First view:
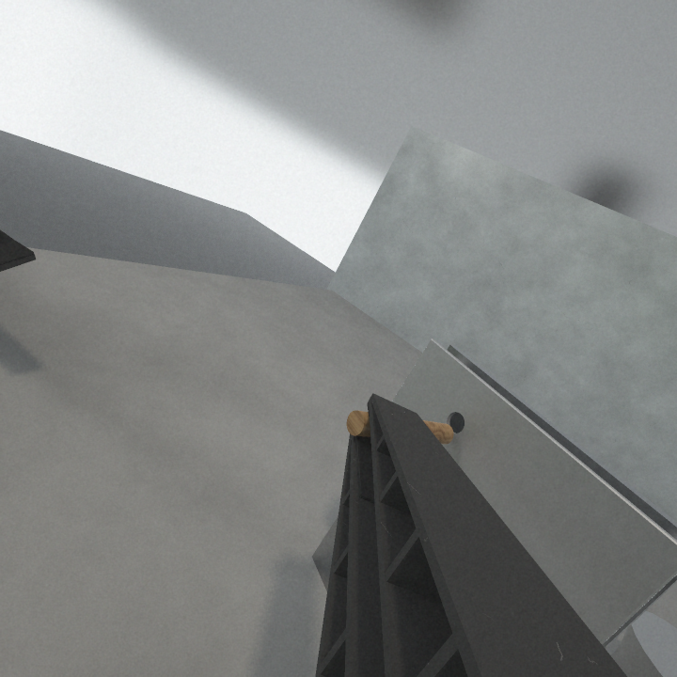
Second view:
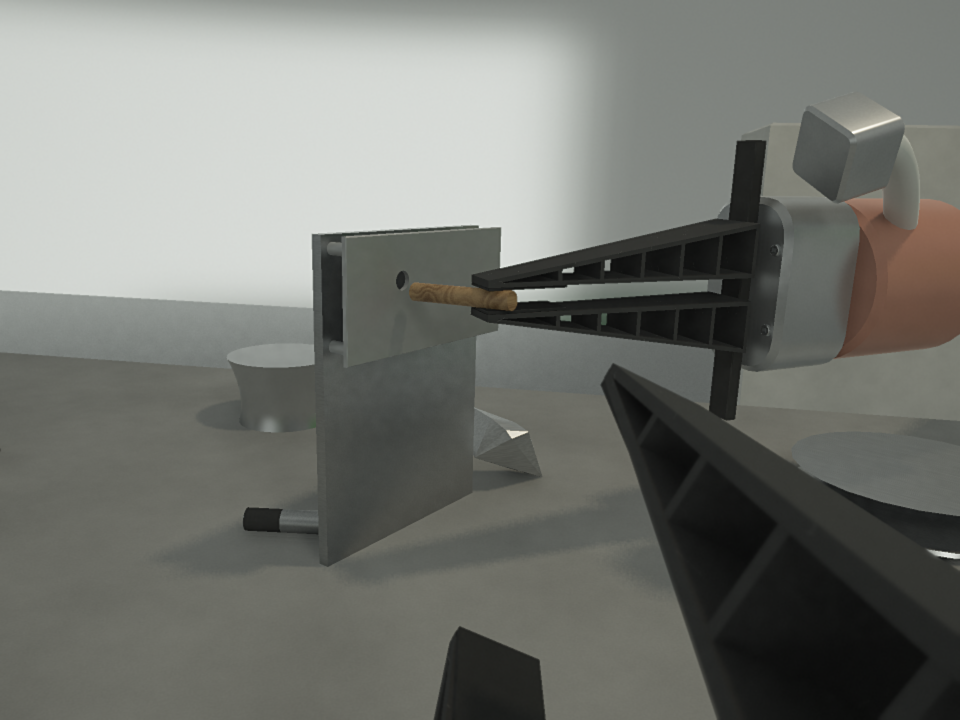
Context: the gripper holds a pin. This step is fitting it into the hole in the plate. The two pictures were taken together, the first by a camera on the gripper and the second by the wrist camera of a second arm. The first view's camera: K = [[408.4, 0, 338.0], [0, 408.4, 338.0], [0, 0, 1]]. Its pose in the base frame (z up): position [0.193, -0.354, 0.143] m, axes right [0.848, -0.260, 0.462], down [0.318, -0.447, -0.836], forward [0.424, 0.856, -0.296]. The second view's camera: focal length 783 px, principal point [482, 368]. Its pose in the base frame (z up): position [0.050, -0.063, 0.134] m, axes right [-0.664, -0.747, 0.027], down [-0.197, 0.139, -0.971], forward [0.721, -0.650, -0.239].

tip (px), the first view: [444, 433]
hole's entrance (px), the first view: [455, 422]
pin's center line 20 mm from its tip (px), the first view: [410, 429]
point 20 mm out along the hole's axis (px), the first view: [420, 417]
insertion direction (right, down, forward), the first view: [0.77, 0.21, 0.60]
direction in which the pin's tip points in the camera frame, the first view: [0.74, 0.22, 0.63]
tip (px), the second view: [414, 291]
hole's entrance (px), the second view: [402, 280]
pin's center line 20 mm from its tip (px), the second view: [455, 295]
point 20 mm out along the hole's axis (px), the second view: [441, 285]
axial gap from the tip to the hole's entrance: 4.8 mm
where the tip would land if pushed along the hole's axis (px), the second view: [405, 290]
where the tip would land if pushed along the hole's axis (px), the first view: [452, 434]
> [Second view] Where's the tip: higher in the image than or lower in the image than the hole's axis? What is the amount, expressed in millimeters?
3.8 mm lower
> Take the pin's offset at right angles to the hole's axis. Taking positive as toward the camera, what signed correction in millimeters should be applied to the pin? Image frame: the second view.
+2.7 mm
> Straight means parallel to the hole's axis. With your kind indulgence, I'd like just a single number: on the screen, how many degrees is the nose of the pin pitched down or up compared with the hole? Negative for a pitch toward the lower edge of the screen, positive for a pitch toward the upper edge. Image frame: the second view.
-2°
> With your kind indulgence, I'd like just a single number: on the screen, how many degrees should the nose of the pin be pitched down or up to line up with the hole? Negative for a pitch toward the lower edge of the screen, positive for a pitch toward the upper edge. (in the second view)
+2°
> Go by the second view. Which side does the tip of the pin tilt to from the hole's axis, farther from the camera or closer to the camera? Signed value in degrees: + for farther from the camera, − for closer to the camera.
-2
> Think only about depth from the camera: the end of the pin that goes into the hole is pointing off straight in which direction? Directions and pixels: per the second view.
Toward the camera
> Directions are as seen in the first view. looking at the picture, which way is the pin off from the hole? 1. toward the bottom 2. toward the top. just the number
1
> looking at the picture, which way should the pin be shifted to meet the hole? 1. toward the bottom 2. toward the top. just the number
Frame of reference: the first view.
2
